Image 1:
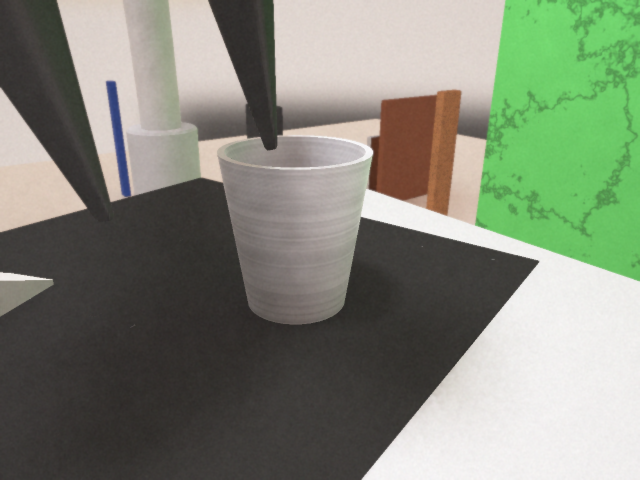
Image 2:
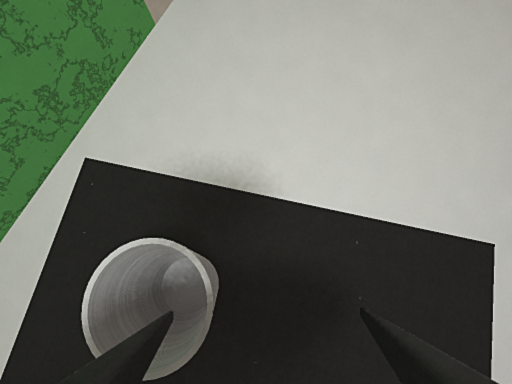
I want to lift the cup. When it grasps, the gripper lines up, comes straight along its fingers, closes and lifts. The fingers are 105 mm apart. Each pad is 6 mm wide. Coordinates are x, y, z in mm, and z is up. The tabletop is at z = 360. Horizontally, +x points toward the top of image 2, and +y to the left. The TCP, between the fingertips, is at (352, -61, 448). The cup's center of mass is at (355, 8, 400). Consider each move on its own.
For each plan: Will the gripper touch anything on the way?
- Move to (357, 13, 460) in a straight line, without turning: No
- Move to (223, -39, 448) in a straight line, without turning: No
